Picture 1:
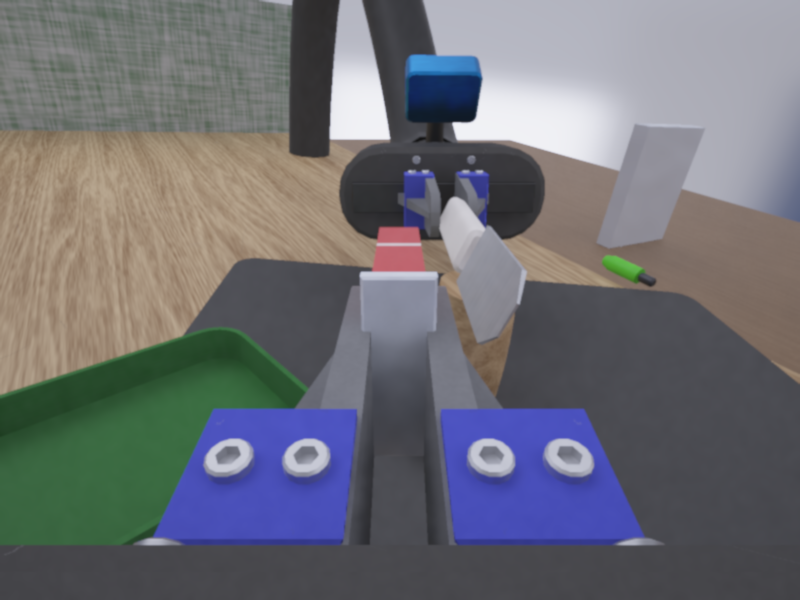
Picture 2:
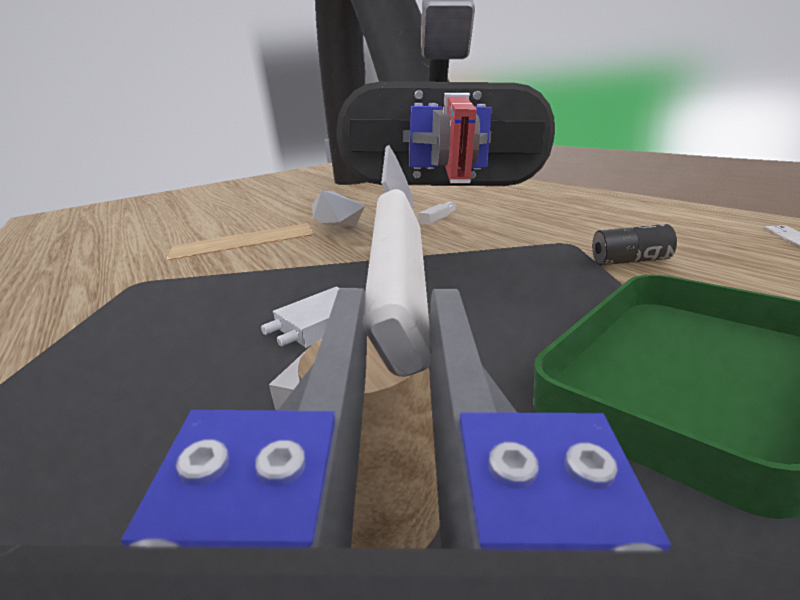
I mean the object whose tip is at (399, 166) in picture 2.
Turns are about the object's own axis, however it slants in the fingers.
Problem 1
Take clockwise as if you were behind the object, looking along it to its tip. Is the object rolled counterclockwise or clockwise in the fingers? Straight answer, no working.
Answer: counterclockwise

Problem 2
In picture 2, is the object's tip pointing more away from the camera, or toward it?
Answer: away

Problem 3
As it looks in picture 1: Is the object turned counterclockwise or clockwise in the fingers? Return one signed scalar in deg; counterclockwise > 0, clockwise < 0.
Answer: -25

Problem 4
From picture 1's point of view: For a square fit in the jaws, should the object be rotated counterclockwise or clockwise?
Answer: counterclockwise
